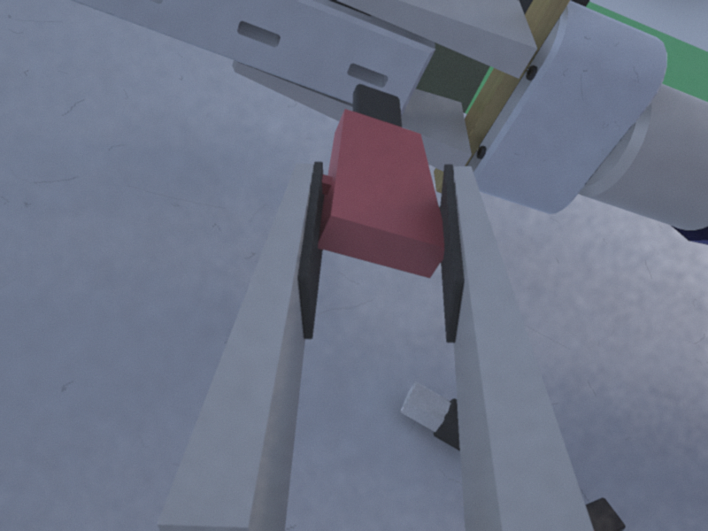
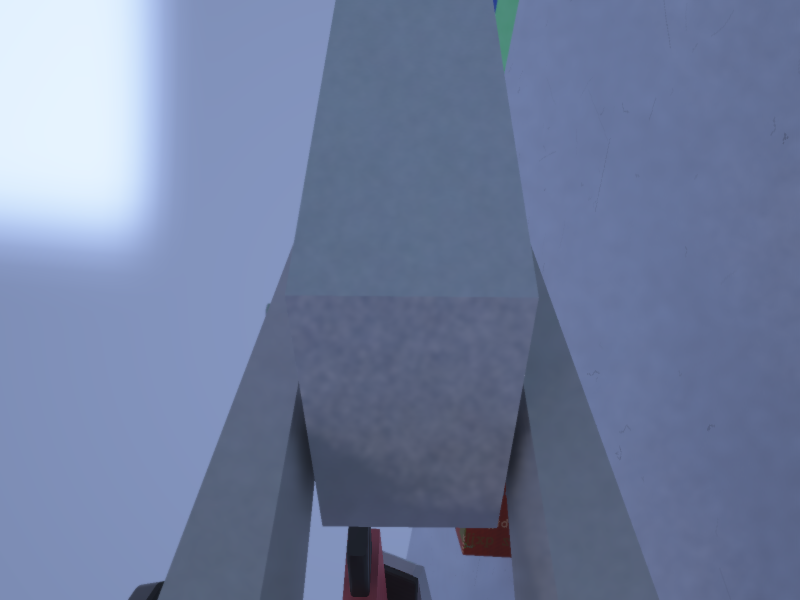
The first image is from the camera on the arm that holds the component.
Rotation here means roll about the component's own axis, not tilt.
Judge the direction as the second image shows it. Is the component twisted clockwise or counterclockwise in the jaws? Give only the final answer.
Counterclockwise

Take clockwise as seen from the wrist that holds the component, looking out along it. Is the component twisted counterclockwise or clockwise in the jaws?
Clockwise

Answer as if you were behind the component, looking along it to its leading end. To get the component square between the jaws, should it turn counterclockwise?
Yes
